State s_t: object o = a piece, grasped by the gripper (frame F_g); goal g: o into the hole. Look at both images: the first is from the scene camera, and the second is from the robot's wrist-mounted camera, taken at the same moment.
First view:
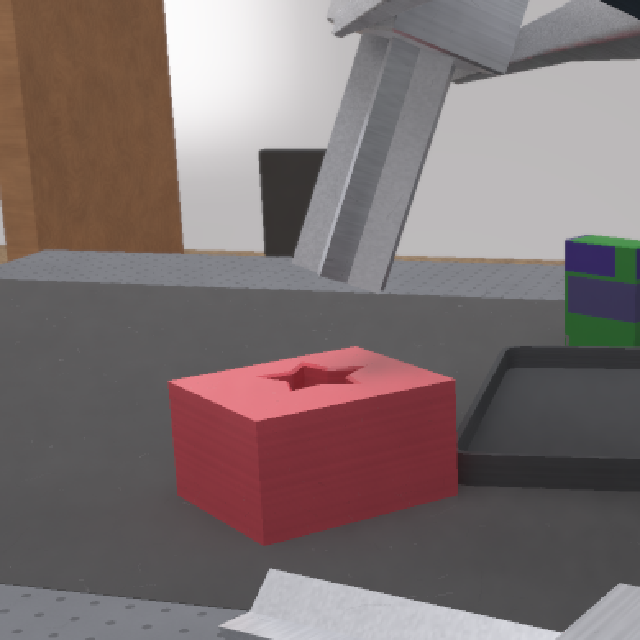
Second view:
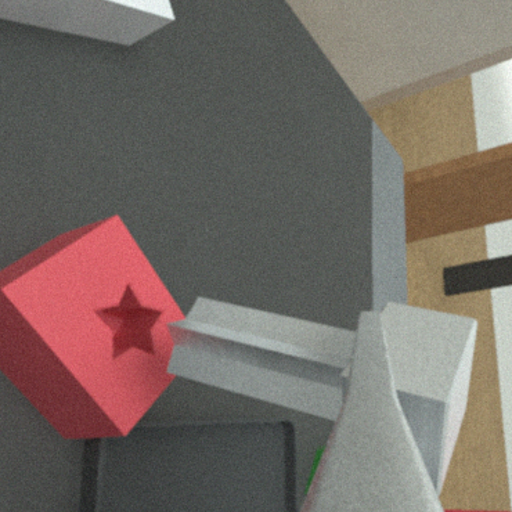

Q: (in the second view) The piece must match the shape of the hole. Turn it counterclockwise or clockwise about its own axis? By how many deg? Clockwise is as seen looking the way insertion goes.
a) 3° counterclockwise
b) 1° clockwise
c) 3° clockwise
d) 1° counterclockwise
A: a

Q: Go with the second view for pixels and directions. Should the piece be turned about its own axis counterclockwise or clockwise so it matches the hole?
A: counterclockwise

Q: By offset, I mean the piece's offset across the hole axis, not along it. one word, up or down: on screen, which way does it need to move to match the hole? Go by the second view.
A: up

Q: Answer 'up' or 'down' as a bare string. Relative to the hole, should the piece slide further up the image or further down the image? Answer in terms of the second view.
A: up

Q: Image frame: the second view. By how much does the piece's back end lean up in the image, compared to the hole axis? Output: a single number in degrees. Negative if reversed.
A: -20

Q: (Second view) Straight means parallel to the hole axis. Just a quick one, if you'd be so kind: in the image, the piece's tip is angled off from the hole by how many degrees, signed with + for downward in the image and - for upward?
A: -20°

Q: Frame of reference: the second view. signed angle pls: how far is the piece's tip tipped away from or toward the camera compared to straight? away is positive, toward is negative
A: -6°
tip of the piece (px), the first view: [341, 279]
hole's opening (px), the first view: [315, 375]
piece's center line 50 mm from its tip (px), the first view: [387, 132]
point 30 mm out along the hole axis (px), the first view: [310, 287]
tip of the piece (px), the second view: [190, 337]
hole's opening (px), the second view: [133, 323]
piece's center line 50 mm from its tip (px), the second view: [297, 365]
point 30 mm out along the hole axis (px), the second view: [182, 314]
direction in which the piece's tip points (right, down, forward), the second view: [-0.93, -0.19, 0.32]
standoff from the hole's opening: 32.3 mm
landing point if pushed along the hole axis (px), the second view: [136, 346]
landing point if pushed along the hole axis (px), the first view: [345, 374]
